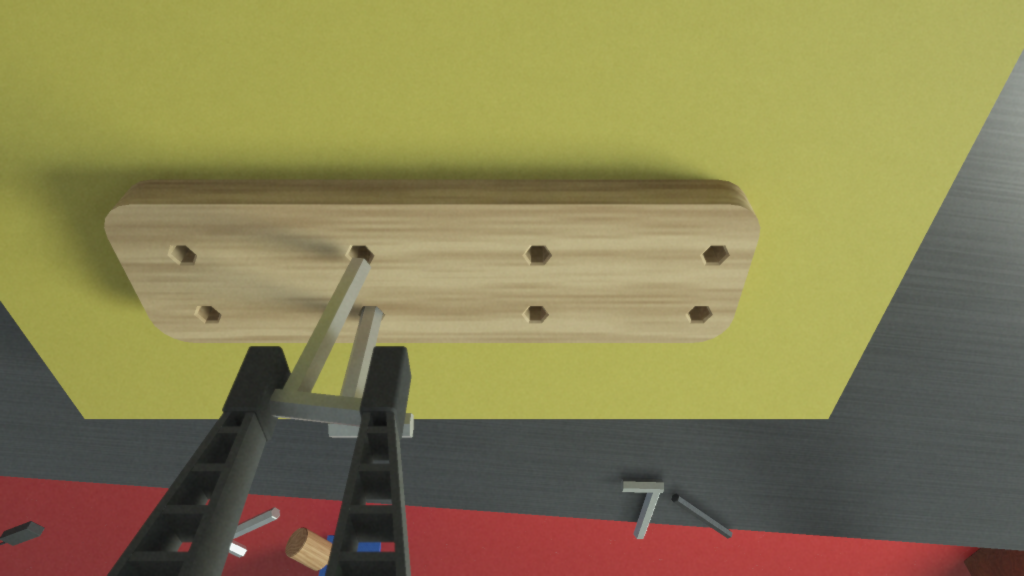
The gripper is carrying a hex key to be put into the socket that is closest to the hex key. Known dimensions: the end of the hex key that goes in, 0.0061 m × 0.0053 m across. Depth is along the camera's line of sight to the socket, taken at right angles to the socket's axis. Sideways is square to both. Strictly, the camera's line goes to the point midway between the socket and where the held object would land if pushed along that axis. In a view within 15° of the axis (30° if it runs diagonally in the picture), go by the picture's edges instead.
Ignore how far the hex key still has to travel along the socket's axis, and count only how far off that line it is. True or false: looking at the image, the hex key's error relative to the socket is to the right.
True
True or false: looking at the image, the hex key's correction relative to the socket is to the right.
False
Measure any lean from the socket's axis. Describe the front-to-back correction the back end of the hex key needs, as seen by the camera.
Leaning toward the camera
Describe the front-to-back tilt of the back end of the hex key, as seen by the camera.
Leaning away from the camera
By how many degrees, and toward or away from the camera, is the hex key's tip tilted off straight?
3 degrees, toward the camera.
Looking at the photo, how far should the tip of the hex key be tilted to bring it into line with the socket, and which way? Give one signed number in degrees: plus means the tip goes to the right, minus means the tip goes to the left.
-7°
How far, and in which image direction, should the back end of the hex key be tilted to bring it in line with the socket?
7° to the right
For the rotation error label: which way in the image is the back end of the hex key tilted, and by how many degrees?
Left, 7°
